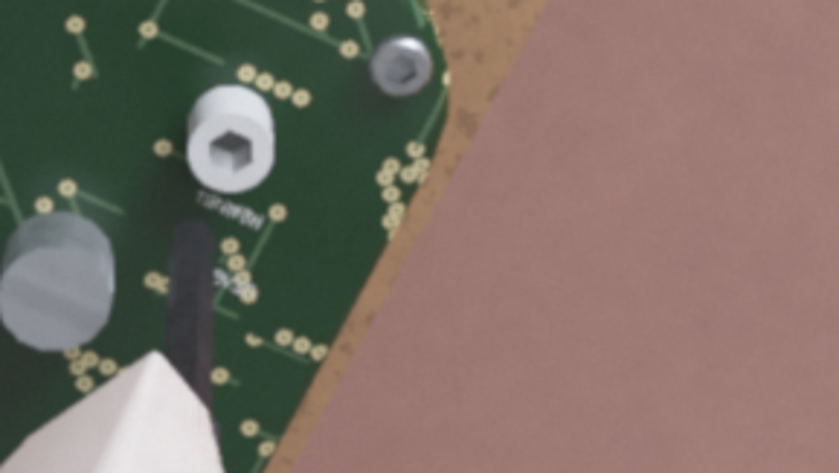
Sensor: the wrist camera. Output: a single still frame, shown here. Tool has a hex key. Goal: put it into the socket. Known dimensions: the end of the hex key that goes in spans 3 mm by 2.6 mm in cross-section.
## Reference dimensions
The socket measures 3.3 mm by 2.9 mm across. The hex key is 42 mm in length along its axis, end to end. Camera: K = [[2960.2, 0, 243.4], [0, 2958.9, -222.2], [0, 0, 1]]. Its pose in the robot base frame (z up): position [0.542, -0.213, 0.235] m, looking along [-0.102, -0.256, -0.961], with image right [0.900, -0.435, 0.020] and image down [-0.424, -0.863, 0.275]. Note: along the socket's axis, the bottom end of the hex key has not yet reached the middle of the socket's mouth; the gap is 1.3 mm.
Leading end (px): (192, 237)
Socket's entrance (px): (231, 152)
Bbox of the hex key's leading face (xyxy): [171, 217, 214, 256]
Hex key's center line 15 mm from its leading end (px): (188, 336)
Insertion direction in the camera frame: [-0.02, -0.27, 0.96]
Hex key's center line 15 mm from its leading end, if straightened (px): (193, 340)
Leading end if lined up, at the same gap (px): (231, 160)
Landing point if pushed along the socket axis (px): (192, 228)

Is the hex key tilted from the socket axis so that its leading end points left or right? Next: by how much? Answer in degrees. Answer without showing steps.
1.1 degrees right

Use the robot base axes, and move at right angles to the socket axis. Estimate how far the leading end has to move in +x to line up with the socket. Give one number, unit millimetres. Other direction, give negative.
+4.7

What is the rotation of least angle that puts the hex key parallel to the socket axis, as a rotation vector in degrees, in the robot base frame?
[2, 1, 0]

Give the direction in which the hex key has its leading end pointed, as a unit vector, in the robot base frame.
[0.01, -0.03, -1.00]

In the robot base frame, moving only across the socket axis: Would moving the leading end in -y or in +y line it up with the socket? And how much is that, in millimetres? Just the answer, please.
3.8 mm +y

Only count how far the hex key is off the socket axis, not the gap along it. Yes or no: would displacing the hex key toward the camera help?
Yes

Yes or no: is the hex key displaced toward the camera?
No

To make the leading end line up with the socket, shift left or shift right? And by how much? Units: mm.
2.7 mm right

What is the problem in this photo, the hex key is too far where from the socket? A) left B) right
A
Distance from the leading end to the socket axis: 6.0 mm
